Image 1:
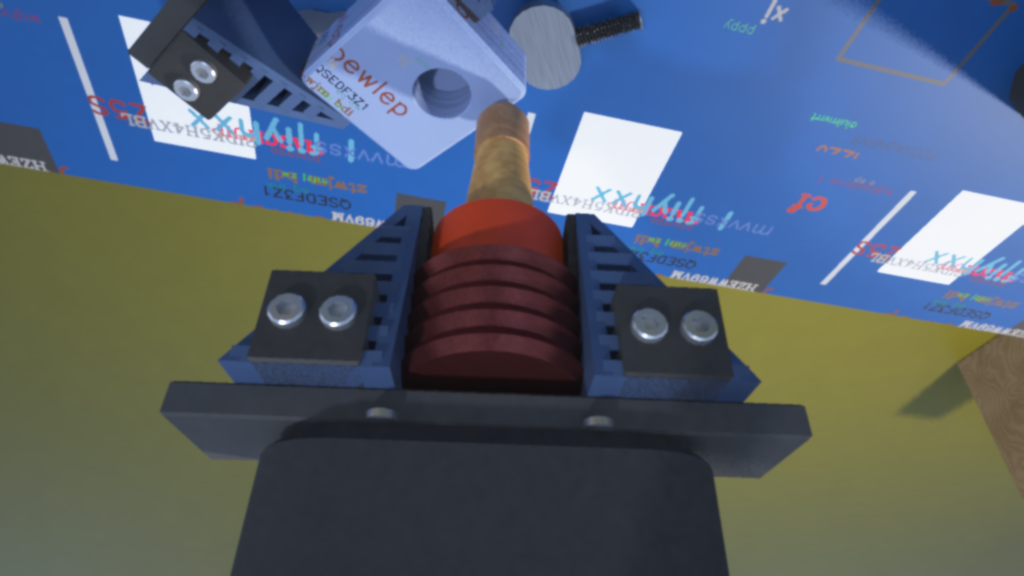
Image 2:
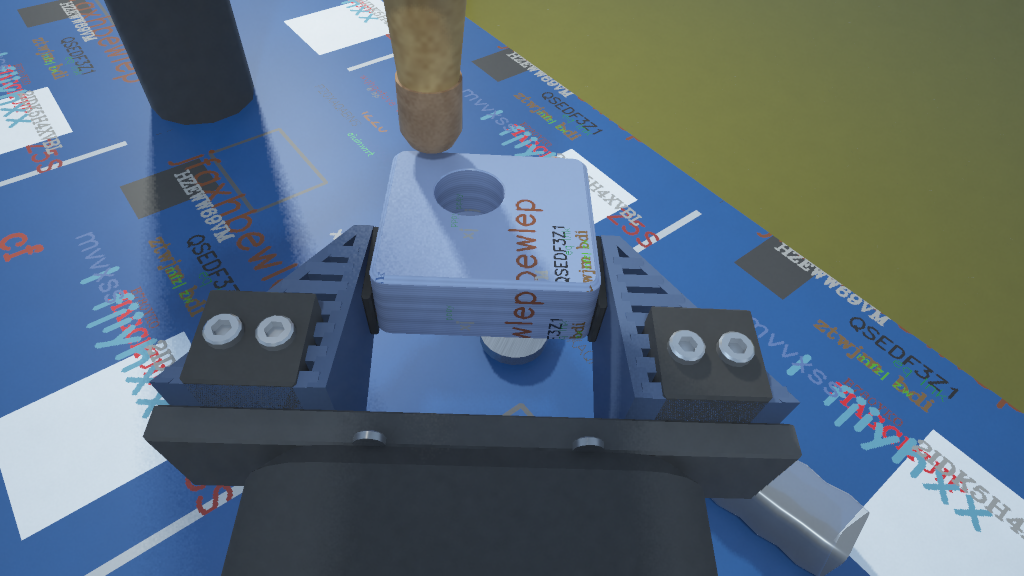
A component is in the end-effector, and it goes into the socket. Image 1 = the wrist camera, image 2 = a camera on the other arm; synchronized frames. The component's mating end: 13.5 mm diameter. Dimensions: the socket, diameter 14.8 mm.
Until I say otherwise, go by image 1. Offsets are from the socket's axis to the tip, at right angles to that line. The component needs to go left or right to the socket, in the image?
Left
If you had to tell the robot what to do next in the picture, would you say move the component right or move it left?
I'd say move it left.
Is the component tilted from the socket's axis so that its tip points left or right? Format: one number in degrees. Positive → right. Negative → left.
0
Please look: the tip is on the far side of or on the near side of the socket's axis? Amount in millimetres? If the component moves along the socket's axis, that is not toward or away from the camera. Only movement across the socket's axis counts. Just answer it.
far side, 3 mm
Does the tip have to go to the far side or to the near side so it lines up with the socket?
near side
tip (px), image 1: (503, 118)
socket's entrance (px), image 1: (442, 94)
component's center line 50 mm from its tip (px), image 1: (496, 269)
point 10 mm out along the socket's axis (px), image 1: (438, 119)
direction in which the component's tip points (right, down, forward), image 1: [0.02, -0.79, 0.61]
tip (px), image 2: (431, 139)
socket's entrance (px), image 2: (469, 191)
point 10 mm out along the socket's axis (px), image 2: (469, 151)
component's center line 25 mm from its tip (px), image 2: (426, 28)
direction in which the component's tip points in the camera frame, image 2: [-0.06, 0.66, 0.75]
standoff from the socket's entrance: 3 mm
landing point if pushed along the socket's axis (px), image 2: (432, 150)
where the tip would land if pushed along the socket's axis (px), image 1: (503, 111)
